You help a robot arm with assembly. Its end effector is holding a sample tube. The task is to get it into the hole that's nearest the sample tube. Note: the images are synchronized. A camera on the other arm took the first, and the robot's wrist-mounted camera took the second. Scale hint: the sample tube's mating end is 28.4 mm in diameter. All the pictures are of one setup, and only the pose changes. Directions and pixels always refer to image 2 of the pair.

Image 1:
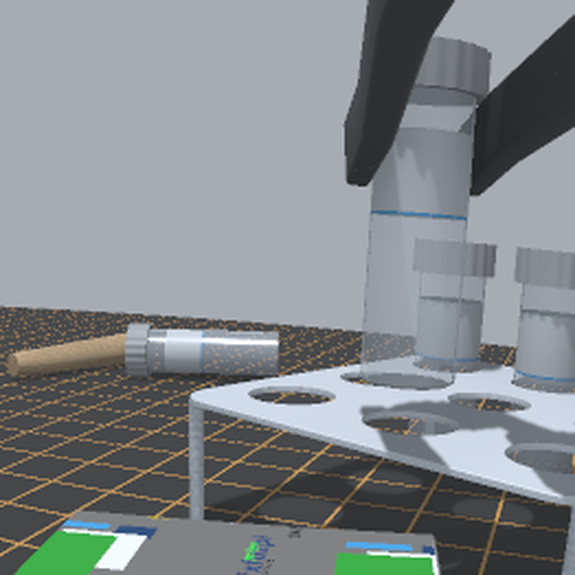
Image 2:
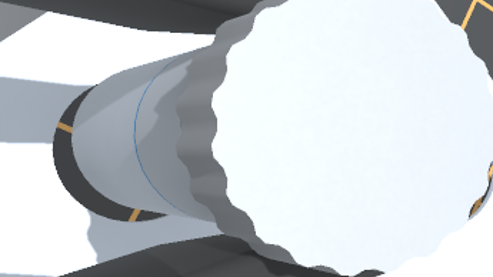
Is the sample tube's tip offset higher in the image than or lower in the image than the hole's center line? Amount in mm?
Higher, 2.1 mm

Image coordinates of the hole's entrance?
(138, 149)

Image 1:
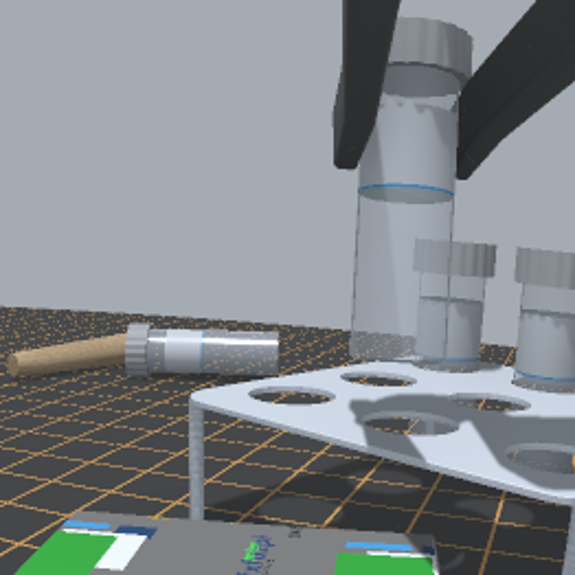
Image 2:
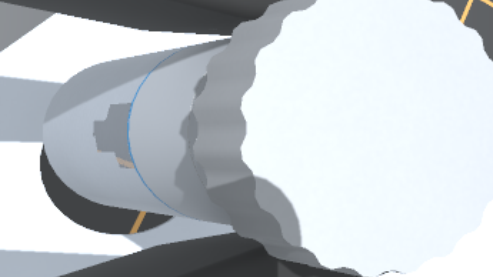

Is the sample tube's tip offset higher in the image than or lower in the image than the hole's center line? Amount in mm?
Higher, 5.9 mm

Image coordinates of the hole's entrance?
(125, 163)

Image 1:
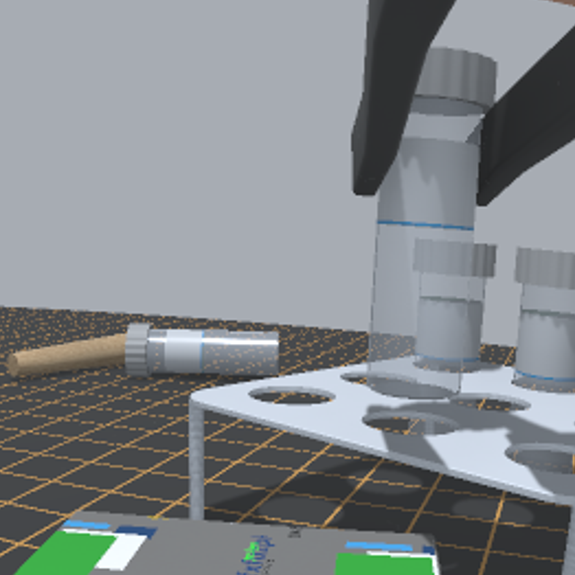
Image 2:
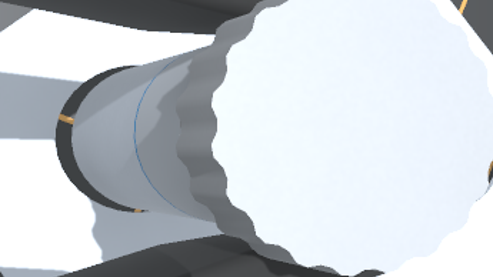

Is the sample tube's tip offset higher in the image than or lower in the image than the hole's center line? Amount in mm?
0.0 mm

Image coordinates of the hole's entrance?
(142, 138)

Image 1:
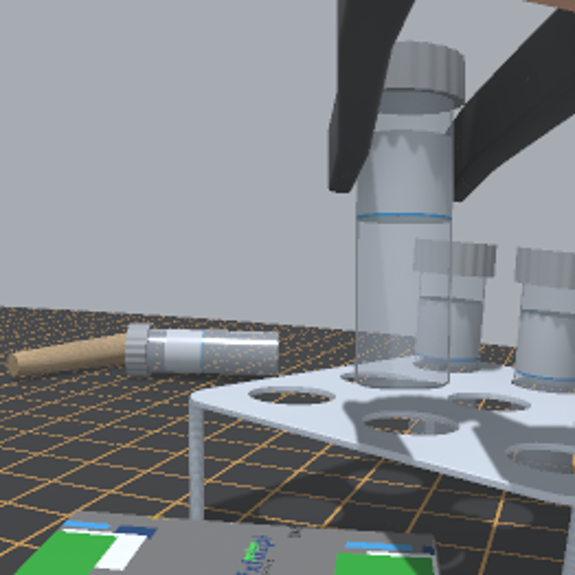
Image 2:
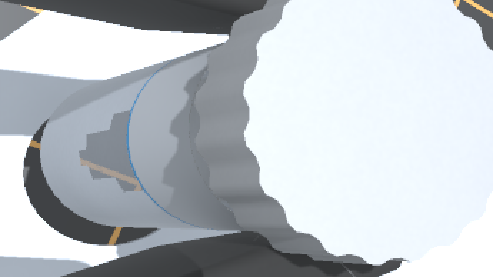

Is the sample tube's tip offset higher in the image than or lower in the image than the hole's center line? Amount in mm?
Higher, 3.6 mm

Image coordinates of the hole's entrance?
(113, 170)

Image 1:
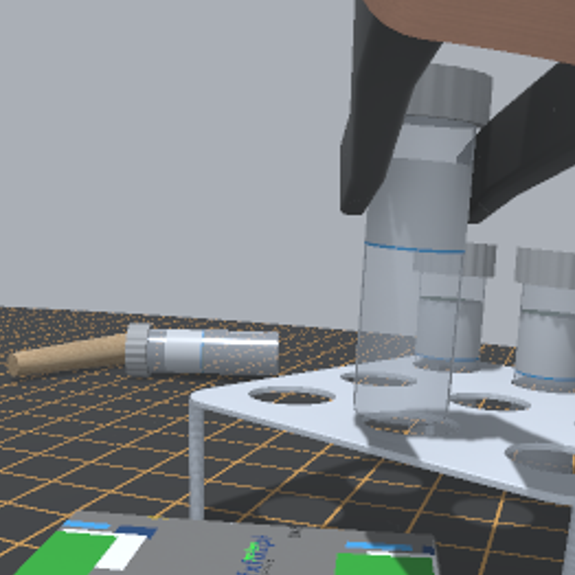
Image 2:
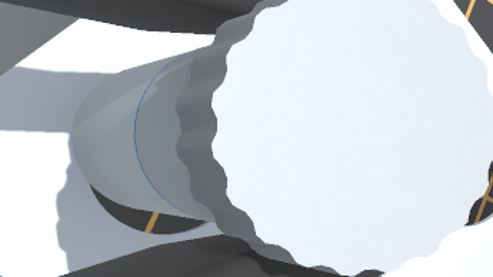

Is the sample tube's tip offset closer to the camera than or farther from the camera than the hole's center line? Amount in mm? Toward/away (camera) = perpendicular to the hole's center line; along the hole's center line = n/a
Closer, 4.0 mm

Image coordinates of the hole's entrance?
(170, 160)
